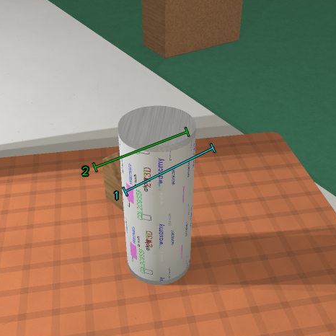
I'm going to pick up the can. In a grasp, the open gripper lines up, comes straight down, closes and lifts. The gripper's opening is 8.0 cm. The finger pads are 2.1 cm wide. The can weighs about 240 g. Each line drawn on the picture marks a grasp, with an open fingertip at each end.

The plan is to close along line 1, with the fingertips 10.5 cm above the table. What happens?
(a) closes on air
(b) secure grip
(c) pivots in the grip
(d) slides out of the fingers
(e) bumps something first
b
